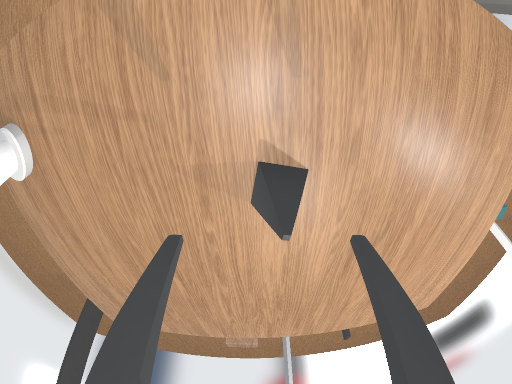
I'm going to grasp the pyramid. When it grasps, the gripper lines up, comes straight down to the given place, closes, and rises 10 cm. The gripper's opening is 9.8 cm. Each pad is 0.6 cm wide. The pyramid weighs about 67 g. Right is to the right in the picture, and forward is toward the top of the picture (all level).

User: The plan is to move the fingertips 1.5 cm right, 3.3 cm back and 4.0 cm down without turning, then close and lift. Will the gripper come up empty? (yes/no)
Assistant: no

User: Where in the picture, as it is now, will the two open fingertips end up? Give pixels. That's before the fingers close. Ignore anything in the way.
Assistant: (221, 231) and (341, 231)

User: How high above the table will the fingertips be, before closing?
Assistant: 7.0 cm

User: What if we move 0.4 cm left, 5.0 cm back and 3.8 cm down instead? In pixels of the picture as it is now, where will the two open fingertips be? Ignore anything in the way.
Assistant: (201, 246) and (316, 246)

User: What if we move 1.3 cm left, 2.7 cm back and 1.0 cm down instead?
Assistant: (176, 254) and (318, 256)

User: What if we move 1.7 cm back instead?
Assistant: (188, 256) and (343, 256)
